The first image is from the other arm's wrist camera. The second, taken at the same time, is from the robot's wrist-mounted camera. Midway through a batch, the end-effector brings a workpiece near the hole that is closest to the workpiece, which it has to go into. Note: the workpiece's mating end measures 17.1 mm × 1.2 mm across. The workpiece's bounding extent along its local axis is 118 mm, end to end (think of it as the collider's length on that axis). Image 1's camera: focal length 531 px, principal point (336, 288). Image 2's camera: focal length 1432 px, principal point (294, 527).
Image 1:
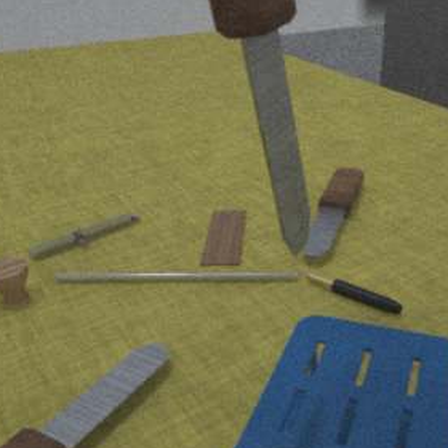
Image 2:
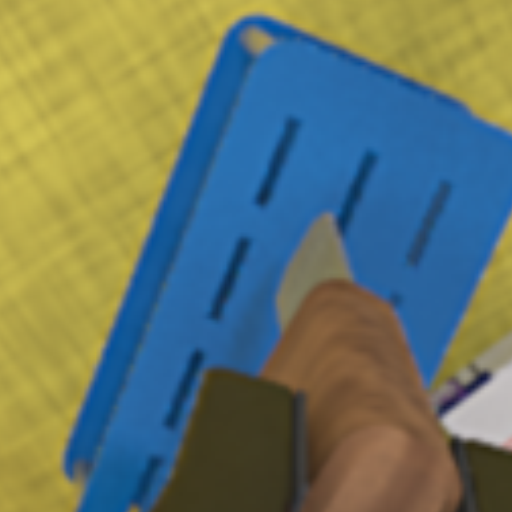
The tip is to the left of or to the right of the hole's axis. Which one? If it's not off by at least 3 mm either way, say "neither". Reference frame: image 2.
Left

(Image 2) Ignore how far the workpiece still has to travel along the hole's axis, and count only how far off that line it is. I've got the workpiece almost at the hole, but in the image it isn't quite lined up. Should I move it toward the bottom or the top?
top

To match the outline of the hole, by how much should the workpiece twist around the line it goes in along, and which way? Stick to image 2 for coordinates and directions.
Anticlockwise, 7°.

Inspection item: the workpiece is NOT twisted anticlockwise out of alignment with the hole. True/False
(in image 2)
True

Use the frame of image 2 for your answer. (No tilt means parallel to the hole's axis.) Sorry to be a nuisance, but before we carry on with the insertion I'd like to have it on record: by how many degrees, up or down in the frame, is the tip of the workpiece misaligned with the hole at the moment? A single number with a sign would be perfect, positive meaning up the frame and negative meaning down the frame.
-2°

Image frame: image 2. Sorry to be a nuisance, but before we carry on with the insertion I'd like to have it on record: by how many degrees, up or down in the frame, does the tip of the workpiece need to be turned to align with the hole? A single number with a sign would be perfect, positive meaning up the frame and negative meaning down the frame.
+2°
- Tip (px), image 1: (301, 248)
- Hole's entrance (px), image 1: (315, 356)
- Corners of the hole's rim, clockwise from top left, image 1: (319, 339), (325, 340), (312, 374), (304, 373)
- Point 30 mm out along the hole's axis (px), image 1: (316, 288)
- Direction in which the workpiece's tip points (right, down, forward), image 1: [0.13, 0.81, 0.57]
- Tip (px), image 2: (301, 245)
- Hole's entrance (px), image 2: (278, 165)
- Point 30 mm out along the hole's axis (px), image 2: (308, 201)
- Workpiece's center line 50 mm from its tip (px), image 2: (320, 332)
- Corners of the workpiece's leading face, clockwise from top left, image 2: (313, 221), (316, 223), (290, 268), (287, 266)
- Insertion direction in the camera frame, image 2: [-0.20, -0.44, 0.87]
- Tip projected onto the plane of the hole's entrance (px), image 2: (254, 181)
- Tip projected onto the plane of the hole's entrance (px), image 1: (302, 363)
